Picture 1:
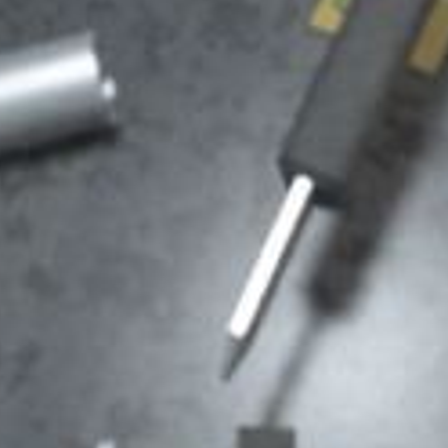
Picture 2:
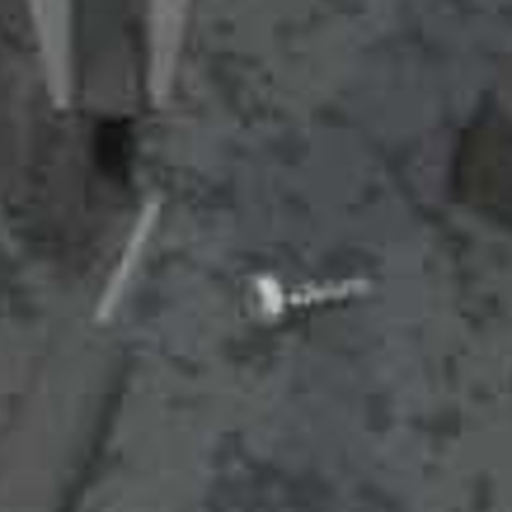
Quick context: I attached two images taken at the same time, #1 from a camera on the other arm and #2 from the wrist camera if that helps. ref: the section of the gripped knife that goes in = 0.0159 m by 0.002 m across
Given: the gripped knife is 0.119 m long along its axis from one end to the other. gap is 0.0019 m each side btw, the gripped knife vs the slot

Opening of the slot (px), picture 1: (266, 431)
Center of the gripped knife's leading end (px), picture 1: (223, 381)
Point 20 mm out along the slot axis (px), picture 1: (272, 314)
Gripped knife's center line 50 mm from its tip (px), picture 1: (338, 123)
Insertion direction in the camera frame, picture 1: [-0.04, 1.00, -0.08]
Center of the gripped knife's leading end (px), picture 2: (160, 205)
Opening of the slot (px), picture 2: (111, 160)
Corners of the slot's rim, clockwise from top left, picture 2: (95, 118), (131, 118), (125, 200), (92, 200)
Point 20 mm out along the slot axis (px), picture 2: (118, 247)
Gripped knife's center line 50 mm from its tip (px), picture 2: (62, 424)
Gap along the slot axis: 8 mm
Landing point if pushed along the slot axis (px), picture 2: (156, 169)
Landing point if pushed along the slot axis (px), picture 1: (220, 430)
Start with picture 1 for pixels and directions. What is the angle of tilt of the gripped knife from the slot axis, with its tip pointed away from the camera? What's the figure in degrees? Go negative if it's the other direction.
+4
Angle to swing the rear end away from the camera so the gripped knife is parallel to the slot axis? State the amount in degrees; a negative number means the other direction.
+4
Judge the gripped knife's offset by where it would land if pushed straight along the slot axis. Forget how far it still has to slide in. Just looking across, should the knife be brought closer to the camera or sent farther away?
closer
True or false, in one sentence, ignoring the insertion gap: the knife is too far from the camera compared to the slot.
True, it is too far from the camera.
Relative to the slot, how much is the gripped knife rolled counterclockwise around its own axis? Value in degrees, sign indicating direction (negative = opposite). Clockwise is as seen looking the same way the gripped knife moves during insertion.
-5
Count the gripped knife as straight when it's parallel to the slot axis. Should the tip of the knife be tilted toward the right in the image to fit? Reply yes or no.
yes
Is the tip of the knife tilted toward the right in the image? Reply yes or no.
no
